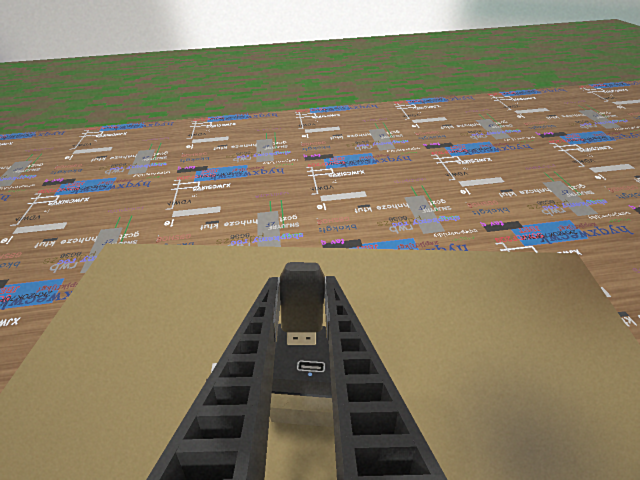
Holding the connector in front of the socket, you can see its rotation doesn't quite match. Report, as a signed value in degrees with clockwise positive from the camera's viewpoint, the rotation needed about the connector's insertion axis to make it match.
+6.3 degrees
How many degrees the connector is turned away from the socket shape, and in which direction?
6.3° counterclockwise
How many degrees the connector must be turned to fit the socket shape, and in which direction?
6.3° clockwise
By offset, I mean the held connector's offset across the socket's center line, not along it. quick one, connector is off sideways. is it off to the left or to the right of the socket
to the left
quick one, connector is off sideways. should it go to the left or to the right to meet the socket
to the right
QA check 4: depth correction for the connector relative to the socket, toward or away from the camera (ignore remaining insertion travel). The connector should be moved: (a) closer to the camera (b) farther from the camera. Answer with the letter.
b
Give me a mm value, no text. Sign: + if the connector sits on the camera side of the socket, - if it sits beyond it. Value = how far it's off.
10.0
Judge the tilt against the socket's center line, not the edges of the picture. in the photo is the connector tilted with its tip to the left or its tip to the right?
left
